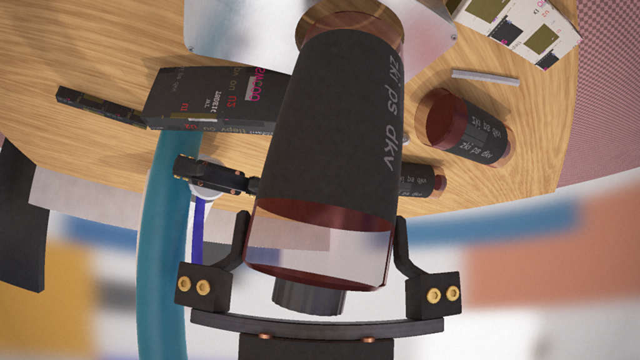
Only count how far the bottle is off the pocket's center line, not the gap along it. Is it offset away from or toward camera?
Away

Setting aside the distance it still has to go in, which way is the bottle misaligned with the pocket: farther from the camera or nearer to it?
Farther

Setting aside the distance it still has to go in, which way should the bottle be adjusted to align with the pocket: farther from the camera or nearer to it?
Nearer

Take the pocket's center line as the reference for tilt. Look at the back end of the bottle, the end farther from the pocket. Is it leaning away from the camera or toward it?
Toward it

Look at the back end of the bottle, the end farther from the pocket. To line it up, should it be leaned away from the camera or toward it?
Away

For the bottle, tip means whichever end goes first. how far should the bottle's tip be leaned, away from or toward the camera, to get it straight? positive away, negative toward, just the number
-1.7°

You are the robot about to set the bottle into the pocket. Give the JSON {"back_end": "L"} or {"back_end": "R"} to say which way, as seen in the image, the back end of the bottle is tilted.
{"back_end": "L"}

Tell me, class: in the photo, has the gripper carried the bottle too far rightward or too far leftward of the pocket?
It has carried it too far rightward.
